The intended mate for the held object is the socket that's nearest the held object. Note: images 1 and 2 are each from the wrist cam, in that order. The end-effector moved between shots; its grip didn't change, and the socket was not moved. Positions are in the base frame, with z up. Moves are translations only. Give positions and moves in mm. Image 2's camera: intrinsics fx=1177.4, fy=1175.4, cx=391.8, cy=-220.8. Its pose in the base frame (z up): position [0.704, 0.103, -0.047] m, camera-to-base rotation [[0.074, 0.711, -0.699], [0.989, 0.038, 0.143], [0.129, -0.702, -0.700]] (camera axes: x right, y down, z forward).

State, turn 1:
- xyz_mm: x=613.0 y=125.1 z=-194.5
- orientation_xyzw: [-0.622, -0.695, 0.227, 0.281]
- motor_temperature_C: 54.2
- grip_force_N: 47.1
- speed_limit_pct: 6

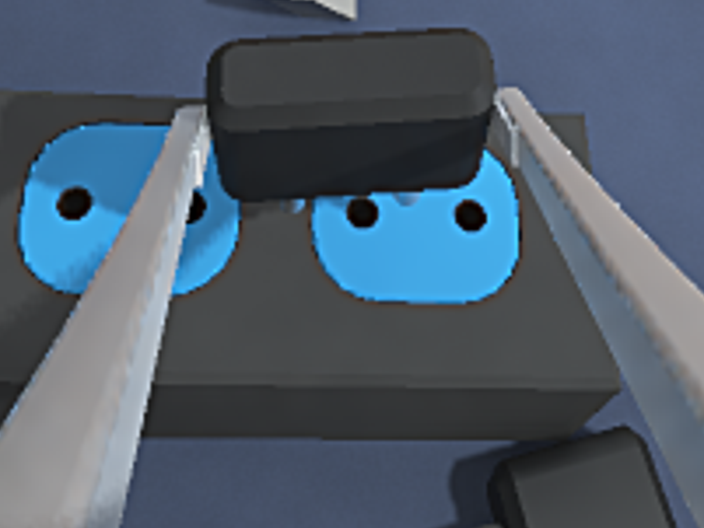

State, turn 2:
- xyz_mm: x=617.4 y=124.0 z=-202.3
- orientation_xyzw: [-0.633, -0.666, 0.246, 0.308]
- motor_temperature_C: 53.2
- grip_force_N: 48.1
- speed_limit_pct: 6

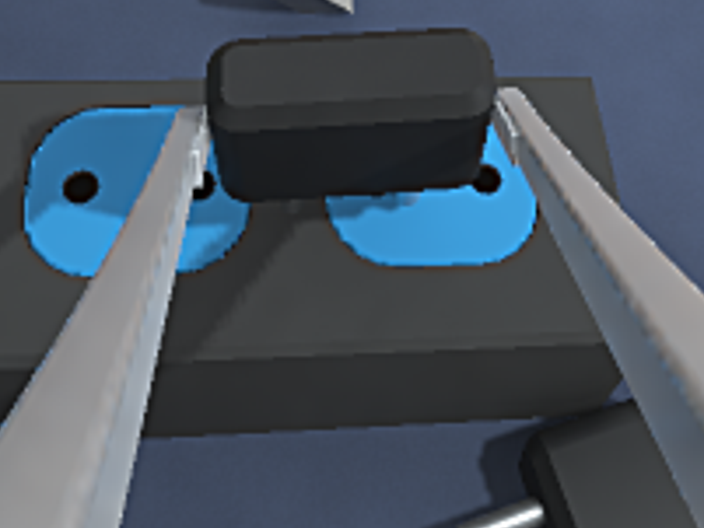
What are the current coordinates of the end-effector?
x=617.4 y=124.0 z=-202.3
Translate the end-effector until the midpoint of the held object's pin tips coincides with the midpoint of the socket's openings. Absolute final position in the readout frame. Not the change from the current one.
x=613.2 y=138.4 z=-204.5
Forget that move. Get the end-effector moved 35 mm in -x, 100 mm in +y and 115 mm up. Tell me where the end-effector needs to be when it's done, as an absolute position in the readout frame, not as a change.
x=582.4 y=224.0 z=-87.3
